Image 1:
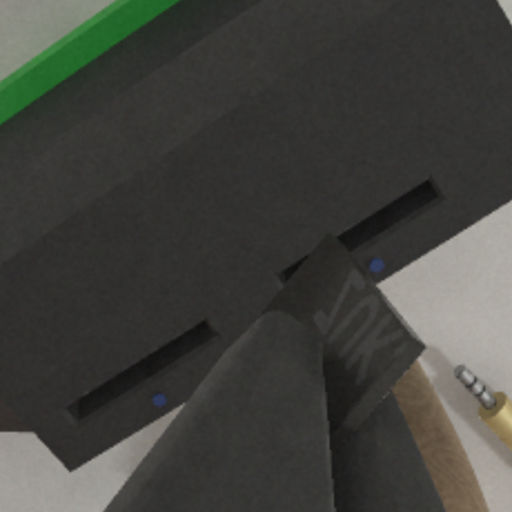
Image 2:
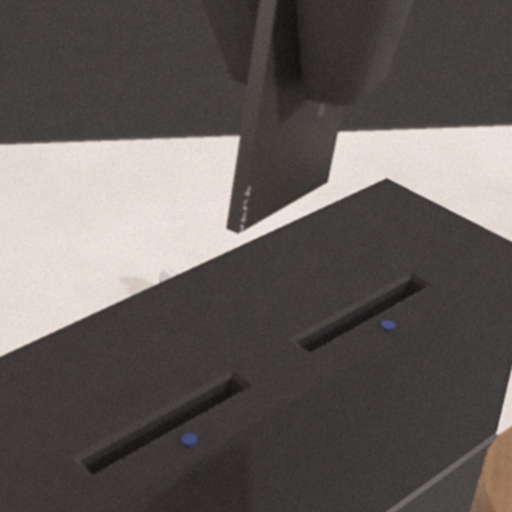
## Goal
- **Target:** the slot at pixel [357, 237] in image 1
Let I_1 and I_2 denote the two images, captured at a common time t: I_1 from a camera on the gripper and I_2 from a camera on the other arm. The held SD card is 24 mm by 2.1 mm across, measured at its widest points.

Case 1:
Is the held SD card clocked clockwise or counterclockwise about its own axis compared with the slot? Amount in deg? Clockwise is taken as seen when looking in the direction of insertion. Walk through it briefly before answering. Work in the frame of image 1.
Across its leading end, its midline runs from (210, 385) to (333, 236)
Matched to the slot, that would run from (192, 369) to (351, 254)
So it's rolled about 16° counterclockwise
So: counterclockwise, 16 degrees
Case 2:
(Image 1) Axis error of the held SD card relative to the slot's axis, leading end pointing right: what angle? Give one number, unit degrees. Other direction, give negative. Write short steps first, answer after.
Leading end at (271, 311)
30 mm back along its center line: (336, 425)
If it were straight, that would be at (296, 450)
The difference has a component of 45.8 px right
At about 9.97 px/mm, that's 45.8 / 9.97 = 4.6 mm
Its tail end leans asin(4.6 / 30) = 9° that way, so its leading end points left
So: -9
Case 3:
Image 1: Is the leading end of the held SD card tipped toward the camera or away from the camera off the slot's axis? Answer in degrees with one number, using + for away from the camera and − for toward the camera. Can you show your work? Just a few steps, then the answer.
Leading end at (271, 311)
30 mm back along its center line: (336, 425)
If it were straight, that would be at (296, 450)
The difference has a component of 11.8 px toward the camera
At about 8.21 px/mm, that's 11.8 / 8.21 = 1.4 mm
Its tail end leans asin(1.4 / 30) = 3° that way, so its leading end points away from the camera
So: 3
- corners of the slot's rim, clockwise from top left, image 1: (276, 277), (429, 181), (440, 198), (288, 293)
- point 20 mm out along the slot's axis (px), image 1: (381, 304)
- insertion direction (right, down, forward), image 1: [-0.11, -0.42, 0.90]
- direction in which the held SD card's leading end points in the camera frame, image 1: [-0.25, -0.33, 0.91]
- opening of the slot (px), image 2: (363, 310)
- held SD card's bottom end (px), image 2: (279, 205)
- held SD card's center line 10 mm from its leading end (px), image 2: (292, 137)
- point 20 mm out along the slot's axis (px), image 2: (376, 195)
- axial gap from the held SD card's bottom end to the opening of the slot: 19.6 mm
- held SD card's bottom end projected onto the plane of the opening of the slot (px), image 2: (274, 319)
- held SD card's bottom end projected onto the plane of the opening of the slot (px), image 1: (259, 245)
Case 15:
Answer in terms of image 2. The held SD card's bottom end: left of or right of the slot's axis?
left
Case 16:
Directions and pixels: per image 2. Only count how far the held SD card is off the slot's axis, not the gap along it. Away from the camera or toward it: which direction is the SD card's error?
Toward the camera.
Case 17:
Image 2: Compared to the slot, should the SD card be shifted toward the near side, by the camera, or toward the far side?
Toward the far side, 3.8 mm.
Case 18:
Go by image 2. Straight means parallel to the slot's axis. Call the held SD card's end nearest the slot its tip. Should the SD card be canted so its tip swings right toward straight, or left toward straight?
Right
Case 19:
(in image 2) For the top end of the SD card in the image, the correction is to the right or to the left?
left
